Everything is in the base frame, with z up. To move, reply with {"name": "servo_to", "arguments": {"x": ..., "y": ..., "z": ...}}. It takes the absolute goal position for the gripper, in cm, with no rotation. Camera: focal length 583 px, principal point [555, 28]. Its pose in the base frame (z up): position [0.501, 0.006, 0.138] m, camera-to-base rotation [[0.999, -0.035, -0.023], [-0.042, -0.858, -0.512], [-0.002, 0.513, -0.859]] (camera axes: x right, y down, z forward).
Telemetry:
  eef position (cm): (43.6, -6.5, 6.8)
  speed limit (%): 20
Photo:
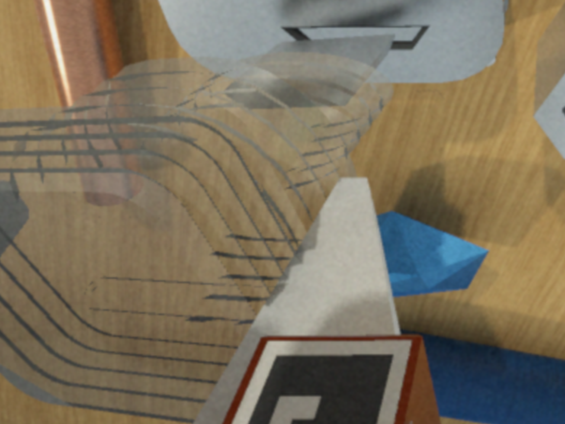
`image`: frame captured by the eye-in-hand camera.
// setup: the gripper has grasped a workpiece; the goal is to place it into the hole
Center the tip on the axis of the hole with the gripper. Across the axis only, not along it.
{"name": "servo_to", "arguments": {"x": 43.8, "y": -6.6, "z": 6.8}}
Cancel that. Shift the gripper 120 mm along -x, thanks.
{"name": "servo_to", "arguments": {"x": 31.6, "y": -6.5, "z": 6.8}}
